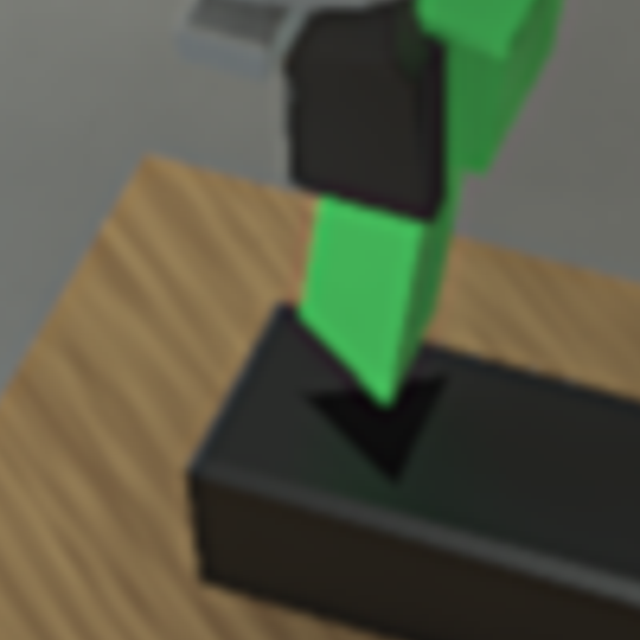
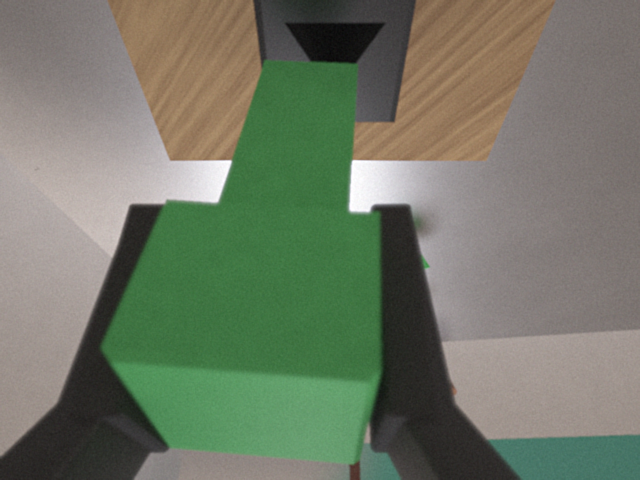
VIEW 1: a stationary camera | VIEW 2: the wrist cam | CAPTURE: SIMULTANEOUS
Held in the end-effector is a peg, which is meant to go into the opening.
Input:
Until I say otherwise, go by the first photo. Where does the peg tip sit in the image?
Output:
x=374, y=342

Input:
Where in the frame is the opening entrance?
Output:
x=381, y=418

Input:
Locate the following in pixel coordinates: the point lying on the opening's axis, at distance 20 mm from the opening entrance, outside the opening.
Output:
x=376, y=330

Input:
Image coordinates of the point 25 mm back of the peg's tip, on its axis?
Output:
x=396, y=226

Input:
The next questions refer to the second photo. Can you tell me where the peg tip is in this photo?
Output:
x=311, y=86

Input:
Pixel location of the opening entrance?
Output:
x=334, y=49

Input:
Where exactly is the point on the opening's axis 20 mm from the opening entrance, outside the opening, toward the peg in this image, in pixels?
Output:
x=335, y=105

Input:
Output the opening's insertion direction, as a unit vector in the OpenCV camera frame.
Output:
[0.00, -0.83, 0.55]

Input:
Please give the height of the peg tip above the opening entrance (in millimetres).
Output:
10.3 mm

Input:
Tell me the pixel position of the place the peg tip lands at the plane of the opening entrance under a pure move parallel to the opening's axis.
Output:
x=311, y=59

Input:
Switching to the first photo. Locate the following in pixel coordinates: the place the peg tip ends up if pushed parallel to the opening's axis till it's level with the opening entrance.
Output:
x=377, y=386

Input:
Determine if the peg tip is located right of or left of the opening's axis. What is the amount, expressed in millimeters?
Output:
Left, 0.4 mm

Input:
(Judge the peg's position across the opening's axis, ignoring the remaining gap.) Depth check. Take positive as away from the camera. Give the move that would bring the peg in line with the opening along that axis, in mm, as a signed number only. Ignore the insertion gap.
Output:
-6.1

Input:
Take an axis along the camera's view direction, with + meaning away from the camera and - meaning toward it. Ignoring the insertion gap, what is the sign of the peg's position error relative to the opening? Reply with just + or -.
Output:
+

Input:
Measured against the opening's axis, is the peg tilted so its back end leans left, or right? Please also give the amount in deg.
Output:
Right, 10°

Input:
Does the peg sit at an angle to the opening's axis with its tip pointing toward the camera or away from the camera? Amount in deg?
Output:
Toward, 1°

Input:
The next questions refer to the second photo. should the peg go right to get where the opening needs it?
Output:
yes

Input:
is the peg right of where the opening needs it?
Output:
no
